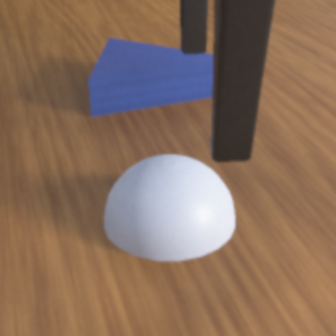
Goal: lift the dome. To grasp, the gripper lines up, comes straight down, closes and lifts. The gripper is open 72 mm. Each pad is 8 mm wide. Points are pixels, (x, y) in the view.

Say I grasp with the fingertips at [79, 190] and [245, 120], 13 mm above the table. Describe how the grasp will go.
A finger catches its edge, and pushes it aside.
